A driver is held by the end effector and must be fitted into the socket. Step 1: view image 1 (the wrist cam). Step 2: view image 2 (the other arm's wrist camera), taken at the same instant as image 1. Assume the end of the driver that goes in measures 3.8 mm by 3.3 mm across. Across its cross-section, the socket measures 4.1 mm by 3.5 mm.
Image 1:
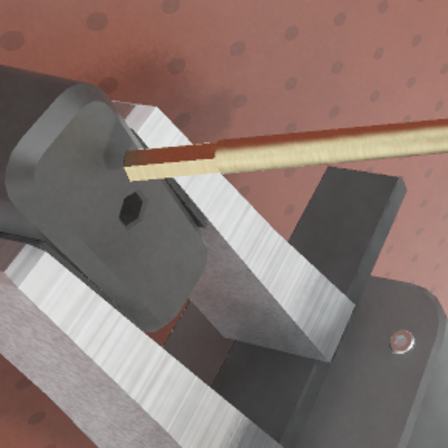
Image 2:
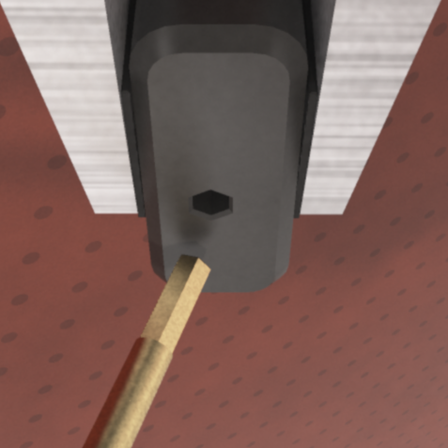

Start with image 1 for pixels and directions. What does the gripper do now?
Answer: Tilt the driver's rear end 18.9° down in the image and 8.7° toward the camera, pivoting on its tip. Twist it 17.9° counterclockwise, as seen from its rear end. Shift the driver 4.7 mm down in the image and 5.6 mm away from the camera. Then push it straight in.
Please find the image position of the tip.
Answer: [130, 165]
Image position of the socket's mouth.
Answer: [133, 209]
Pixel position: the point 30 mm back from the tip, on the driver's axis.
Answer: [403, 139]
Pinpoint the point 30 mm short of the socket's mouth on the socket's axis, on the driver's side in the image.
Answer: [372, 269]
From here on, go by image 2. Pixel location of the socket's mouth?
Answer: [210, 205]
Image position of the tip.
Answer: [194, 264]
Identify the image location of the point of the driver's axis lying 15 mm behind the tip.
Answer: [131, 396]
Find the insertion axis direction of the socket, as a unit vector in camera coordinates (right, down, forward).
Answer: [-0.01, -0.74, 0.68]
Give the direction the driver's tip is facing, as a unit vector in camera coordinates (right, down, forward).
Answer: [0.35, -0.70, 0.63]
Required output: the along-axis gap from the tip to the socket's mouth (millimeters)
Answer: 2.0 mm
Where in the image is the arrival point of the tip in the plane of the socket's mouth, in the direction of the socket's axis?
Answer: [194, 248]
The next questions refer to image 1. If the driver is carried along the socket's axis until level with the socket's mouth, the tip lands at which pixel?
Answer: [114, 161]
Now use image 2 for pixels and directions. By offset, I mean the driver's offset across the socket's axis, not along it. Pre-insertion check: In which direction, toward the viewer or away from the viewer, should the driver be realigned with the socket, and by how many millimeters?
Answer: Toward the viewer, 7.1 mm
